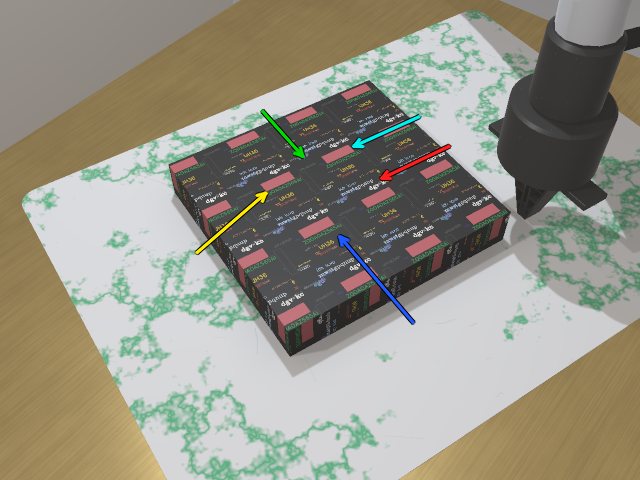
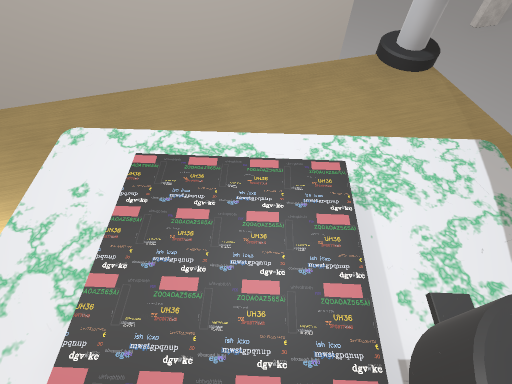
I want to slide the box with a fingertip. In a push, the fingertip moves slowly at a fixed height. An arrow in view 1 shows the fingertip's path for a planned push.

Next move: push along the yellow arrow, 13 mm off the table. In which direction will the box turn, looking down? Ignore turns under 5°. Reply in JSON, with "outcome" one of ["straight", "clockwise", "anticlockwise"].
{"outcome": "clockwise"}
